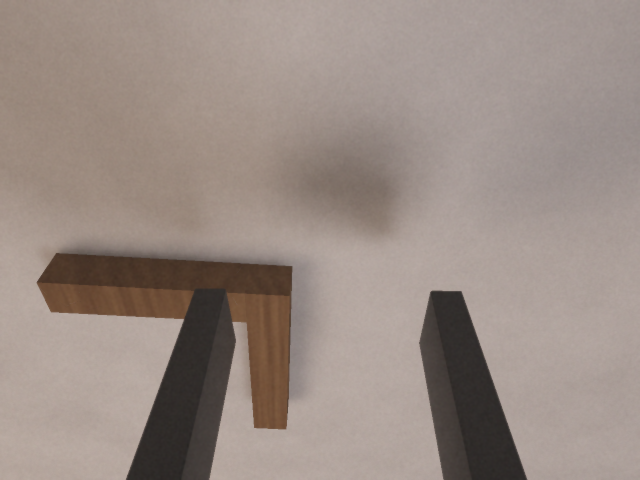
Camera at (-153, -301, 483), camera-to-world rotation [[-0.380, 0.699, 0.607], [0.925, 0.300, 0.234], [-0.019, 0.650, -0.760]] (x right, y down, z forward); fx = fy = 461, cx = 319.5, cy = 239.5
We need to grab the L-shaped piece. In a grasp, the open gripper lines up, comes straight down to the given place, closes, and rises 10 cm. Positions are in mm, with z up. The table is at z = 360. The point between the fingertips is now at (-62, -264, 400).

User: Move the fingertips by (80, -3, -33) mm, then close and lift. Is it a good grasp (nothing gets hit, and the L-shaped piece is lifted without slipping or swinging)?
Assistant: Yes.

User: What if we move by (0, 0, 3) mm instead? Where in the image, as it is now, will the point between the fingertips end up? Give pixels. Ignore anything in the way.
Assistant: (327, 325)

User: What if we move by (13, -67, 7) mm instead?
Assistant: (56, 302)

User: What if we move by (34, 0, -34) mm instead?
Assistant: (293, 300)

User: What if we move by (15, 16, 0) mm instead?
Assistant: (354, 361)

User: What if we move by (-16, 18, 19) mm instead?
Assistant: (425, 361)
